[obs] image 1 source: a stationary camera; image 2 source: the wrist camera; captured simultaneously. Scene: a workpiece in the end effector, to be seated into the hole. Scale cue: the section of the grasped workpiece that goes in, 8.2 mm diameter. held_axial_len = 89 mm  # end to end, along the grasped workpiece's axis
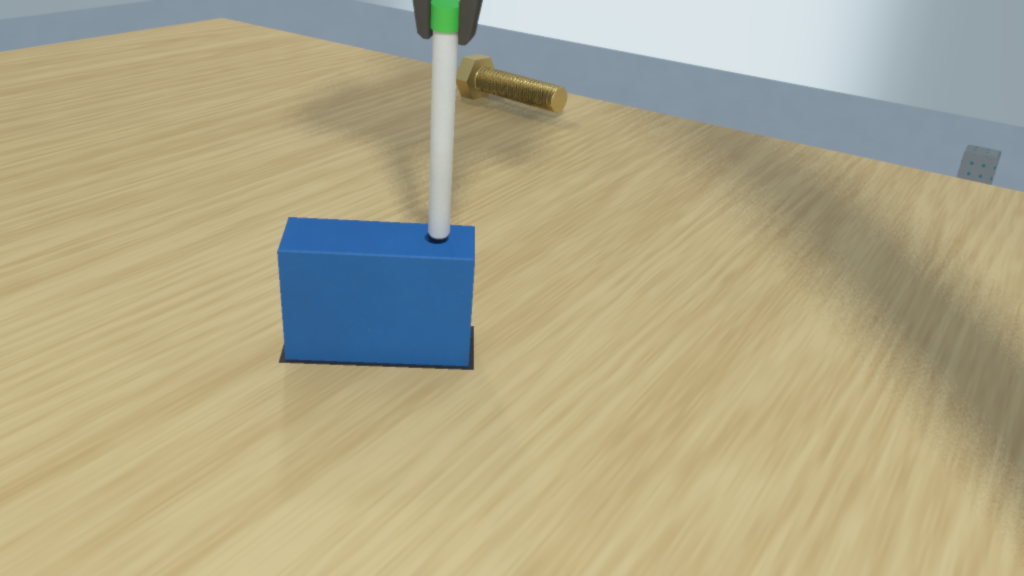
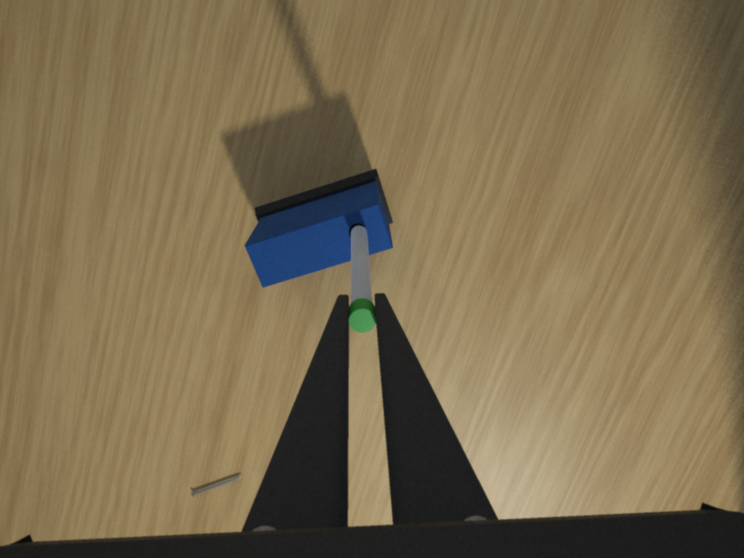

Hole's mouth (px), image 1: (436, 237)
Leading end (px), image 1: (438, 233)
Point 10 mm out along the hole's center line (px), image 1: (437, 214)
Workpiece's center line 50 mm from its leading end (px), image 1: (442, 112)
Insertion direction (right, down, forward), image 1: [-0.07, 0.83, 0.56]
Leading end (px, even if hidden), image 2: (359, 232)
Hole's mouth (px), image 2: (357, 231)
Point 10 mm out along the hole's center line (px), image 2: (357, 238)
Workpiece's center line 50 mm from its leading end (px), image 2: (360, 274)
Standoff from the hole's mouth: 2 mm
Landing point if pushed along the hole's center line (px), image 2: (359, 231)
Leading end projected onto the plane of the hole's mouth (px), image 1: (438, 237)
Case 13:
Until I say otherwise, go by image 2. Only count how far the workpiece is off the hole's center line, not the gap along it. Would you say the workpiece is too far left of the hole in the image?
No
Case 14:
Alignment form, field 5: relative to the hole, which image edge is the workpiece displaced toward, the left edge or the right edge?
Right edge
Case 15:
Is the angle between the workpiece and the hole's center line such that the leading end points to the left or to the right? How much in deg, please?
Left, 0.9°
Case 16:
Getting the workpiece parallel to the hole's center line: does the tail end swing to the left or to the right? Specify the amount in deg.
Left, 0.9°
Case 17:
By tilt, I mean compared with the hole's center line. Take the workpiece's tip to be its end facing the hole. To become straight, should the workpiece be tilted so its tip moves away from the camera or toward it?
It should be tilted so its tip moves away from the camera.
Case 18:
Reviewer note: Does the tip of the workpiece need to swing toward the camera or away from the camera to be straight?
The tip needs to swing 3.1° away from the camera.
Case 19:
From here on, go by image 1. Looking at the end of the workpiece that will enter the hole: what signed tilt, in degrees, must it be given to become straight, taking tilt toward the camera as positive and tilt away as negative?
3.2°
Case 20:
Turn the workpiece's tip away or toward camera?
toward
